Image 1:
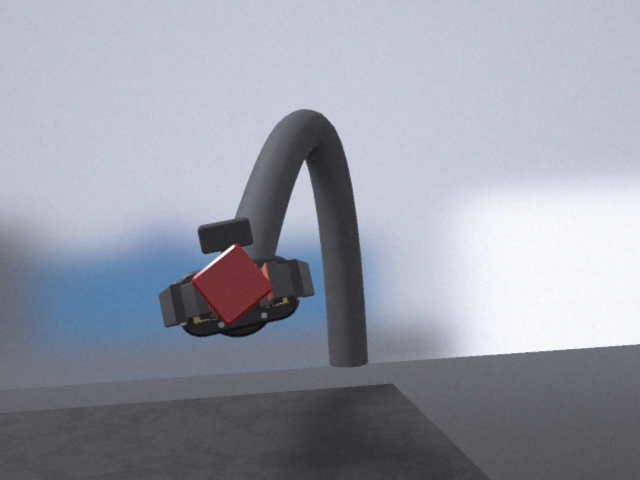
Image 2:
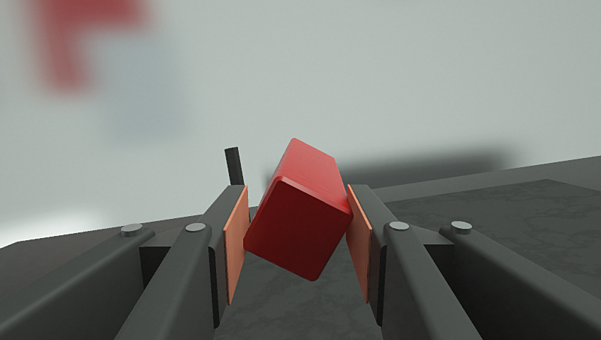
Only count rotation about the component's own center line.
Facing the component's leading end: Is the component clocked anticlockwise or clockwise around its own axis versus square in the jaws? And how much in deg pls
27.4° anticlockwise

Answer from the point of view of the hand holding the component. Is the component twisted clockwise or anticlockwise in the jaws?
clockwise
